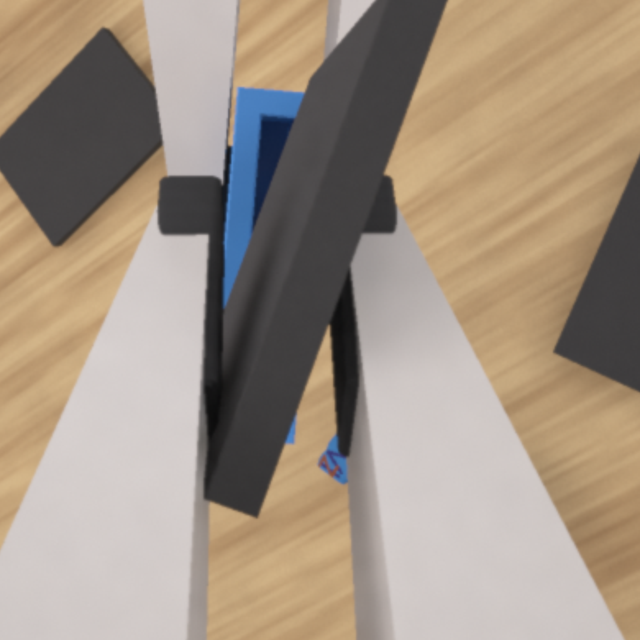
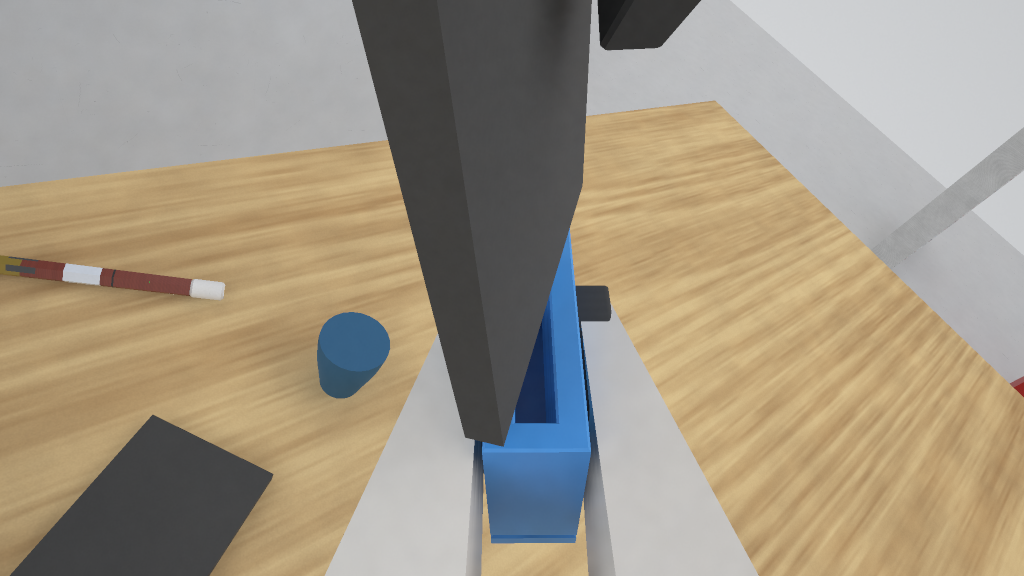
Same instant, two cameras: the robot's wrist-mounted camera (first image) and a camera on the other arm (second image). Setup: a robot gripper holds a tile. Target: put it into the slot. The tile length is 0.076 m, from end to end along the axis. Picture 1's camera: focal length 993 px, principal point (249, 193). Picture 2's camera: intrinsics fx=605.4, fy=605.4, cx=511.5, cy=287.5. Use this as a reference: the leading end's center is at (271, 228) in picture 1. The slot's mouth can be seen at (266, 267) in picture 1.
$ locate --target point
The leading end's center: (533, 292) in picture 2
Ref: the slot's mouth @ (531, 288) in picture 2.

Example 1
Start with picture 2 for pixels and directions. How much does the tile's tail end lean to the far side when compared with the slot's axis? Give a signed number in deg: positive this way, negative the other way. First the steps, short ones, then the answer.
Leading end at (533, 292)
30 mm back along its center line: (526, 139)
If it were straight, that would be at (536, 129)
The difference has a component of 9.4 px to the near side
At about 4.57 px/mm, that's 9.4 / 4.57 = 2.1 mm
Its tail end leans asin(2.1 / 30) = 4° that way, so its leading end points to the far side
Final answer: -4
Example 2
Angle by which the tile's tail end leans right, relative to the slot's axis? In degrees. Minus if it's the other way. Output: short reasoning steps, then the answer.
Leading end at (533, 292)
30 mm back along its center line: (526, 139)
If it were straight, that would be at (536, 129)
The difference has a component of 9.2 px left
At about 8.15 px/mm, that's 9.2 / 8.15 = 1.1 mm
Its tail end leans asin(1.1 / 30) = 2° that way, so its leading end points right
Final answer: -2
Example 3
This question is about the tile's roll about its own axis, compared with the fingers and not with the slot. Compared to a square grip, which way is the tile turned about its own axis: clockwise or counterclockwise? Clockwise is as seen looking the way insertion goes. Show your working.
Across its leading end, its midline runs from (516, 289) to (549, 295)
Square in the fingers, that would run from (516, 294) to (549, 290)
So it's rolled about 21° clockwise
Final answer: Clockwise
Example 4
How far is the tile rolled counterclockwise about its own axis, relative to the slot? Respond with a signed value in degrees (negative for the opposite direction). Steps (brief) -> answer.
Across its leading end, its midline runs from (516, 289) to (549, 295)
Matched to the slot, that would run from (516, 293) to (550, 292)
So it's rolled about 16° clockwise
Final answer: -16
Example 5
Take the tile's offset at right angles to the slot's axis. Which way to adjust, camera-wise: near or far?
Far.
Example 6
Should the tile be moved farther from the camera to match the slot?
Yes
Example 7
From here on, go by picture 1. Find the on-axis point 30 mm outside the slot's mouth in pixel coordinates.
(270, 292)
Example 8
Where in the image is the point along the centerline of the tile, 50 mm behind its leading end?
(300, 236)
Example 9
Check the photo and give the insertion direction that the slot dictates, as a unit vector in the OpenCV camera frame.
[0.00, -0.05, 1.00]
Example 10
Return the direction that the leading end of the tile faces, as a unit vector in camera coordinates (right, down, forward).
[-0.05, 0.02, 1.00]
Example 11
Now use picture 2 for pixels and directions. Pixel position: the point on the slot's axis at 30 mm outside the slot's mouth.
(534, 143)
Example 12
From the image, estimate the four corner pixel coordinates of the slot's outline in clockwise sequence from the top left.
(514, 193), (543, 193), (556, 421), (514, 421)
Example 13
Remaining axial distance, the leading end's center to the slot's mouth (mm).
7.2 mm
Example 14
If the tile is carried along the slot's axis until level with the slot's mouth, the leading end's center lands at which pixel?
(532, 321)
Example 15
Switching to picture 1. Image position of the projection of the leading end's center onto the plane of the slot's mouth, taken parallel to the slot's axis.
(269, 225)
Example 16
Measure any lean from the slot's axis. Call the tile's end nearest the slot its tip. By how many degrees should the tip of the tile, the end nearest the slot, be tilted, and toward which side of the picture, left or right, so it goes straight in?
3° to the right
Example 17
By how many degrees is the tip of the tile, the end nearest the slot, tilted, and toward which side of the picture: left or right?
3° to the left
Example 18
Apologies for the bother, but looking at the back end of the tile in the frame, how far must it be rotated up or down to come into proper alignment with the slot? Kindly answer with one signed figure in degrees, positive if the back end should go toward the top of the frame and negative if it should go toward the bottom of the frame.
-4°
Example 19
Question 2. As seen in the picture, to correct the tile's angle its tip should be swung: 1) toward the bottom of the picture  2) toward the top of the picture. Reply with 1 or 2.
2
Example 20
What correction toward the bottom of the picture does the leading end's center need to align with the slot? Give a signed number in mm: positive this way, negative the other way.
7.6
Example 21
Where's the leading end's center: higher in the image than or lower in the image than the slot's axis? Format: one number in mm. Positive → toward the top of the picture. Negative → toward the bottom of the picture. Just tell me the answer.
7.6
